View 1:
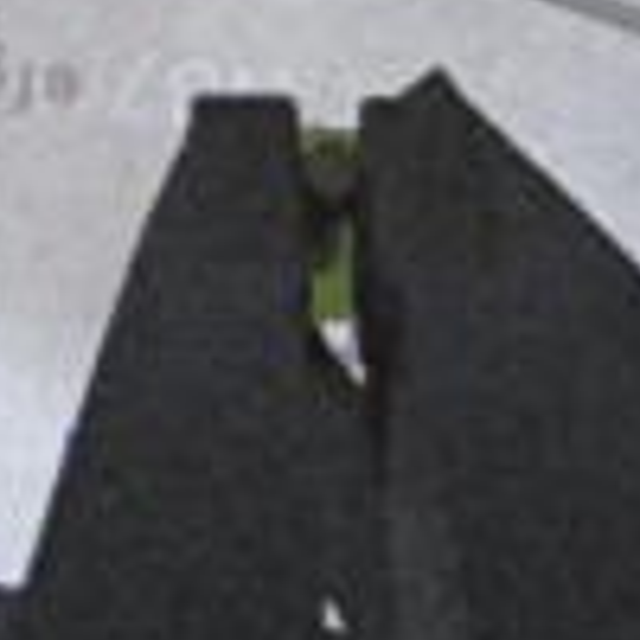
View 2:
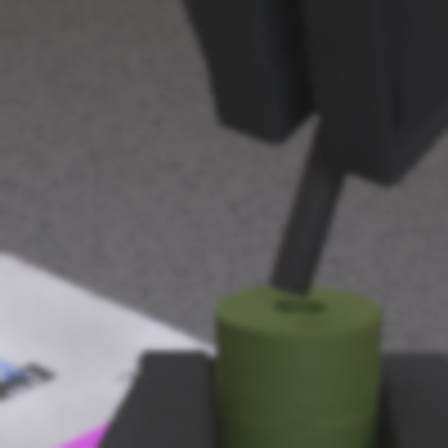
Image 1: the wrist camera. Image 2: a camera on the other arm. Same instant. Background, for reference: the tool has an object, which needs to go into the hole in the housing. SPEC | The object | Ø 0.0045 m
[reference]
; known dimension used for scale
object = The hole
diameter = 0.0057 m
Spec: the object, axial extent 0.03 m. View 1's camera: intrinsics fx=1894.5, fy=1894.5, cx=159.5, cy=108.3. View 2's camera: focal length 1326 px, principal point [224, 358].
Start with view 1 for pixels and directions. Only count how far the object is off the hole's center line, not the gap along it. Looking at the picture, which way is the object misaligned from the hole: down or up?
Down
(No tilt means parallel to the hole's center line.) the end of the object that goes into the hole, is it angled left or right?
left
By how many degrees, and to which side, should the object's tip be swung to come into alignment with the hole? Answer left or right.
10 degrees, right
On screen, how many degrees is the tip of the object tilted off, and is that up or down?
13°, down
